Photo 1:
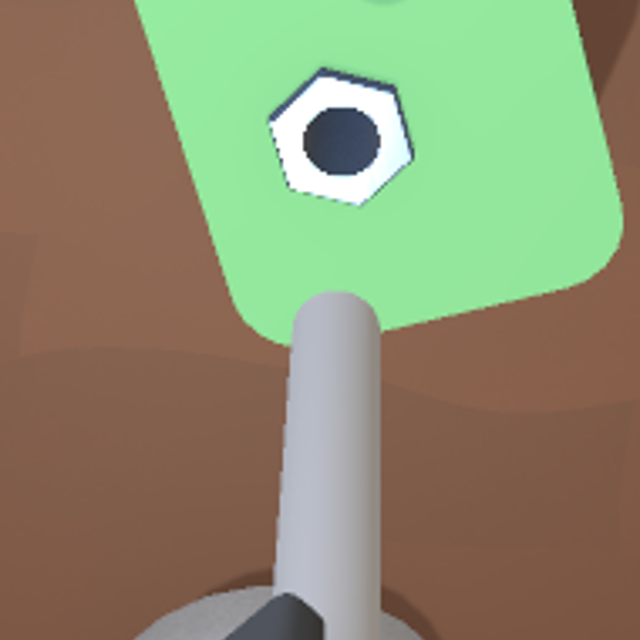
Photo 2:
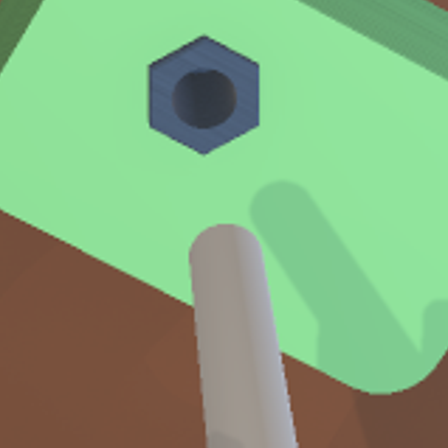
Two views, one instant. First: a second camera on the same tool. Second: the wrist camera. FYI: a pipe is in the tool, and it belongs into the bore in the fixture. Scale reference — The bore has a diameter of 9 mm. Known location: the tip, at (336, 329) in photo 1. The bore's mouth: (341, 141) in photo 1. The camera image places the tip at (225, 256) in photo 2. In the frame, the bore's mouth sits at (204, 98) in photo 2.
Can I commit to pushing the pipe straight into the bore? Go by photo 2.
Yes. It's lined up and straight, so slide it straight in.
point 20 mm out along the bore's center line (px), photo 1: (338, 216)
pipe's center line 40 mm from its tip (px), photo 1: (328, 568)
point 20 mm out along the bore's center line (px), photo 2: (213, 160)
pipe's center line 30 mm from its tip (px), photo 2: (245, 400)
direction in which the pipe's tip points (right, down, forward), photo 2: [0.00, -0.28, 0.96]
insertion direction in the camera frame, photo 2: [0.00, -0.28, 0.96]
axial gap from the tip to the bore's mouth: 46 mm
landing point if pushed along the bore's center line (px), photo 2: (203, 99)
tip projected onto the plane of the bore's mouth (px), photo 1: (342, 141)
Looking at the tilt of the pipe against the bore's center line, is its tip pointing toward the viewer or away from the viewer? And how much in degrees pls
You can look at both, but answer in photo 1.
0°
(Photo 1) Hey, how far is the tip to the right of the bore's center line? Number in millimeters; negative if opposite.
0
